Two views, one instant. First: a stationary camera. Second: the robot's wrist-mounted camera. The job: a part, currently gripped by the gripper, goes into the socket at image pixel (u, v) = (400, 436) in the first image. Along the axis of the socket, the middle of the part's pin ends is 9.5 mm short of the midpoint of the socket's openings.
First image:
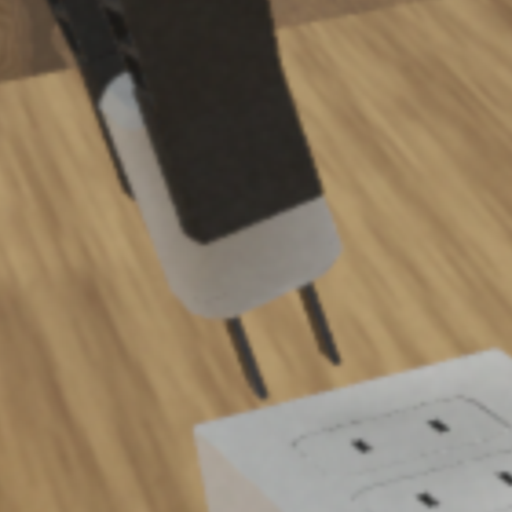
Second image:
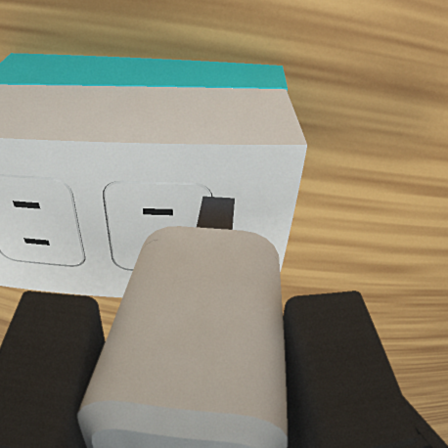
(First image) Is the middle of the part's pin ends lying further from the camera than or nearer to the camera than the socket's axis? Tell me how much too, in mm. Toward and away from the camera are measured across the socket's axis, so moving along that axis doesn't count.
Further, 9.5 mm
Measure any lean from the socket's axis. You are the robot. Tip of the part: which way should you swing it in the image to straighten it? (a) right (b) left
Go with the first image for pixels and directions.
b
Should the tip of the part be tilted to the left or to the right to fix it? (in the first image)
The tip should be tilted to the left.
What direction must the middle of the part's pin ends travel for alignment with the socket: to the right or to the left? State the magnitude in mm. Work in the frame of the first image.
Right, 14.4 mm
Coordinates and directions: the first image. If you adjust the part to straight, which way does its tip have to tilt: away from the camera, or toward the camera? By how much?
Toward the camera, 10 degrees
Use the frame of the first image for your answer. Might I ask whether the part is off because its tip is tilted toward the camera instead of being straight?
No
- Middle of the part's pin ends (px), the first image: (295,376)
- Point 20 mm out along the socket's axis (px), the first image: (379,313)
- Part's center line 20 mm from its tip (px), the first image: (255,267)
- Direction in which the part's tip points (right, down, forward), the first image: [0.31, 0.85, 0.42]
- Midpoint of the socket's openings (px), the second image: (158,231)
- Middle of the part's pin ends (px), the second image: (217,226)
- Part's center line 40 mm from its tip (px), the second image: (193,385)
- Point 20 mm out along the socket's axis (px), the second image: (153,299)
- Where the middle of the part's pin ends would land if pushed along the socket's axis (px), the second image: (215,195)
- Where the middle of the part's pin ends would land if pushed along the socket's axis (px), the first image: (306,433)
